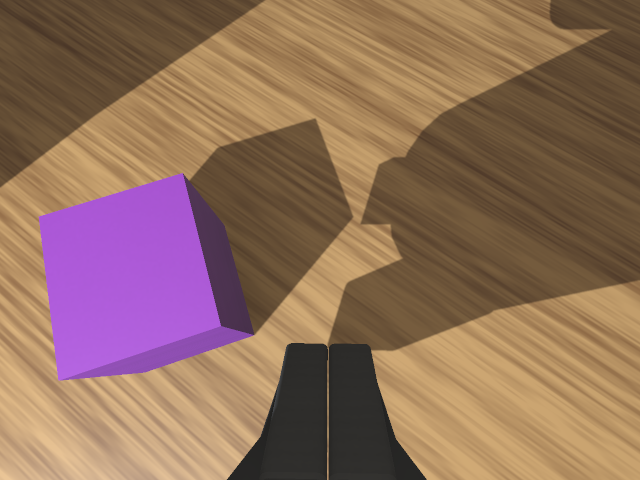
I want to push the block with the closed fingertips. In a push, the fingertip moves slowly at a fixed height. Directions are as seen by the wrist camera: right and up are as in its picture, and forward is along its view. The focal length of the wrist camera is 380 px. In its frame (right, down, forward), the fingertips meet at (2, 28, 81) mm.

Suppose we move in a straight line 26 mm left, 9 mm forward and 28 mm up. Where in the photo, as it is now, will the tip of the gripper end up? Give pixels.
(219, 239)

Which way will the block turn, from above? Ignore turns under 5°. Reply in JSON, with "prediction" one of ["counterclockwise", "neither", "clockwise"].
{"prediction": "counterclockwise"}

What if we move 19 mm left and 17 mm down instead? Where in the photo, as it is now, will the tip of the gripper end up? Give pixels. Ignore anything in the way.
(240, 446)
